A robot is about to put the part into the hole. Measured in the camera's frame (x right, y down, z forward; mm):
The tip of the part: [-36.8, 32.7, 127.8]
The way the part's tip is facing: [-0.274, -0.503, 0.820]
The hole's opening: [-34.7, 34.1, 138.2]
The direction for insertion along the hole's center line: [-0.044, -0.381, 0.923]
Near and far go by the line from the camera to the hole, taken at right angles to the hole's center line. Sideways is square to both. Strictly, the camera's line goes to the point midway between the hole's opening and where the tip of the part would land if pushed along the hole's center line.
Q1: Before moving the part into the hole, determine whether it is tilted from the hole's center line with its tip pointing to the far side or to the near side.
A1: Near side
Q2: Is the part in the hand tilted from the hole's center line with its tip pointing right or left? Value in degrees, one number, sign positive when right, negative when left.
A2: -16
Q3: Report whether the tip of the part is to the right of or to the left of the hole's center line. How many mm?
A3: Left, 4.2 mm
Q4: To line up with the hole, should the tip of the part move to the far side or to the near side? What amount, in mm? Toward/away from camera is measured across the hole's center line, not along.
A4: Far side, 4.1 mm
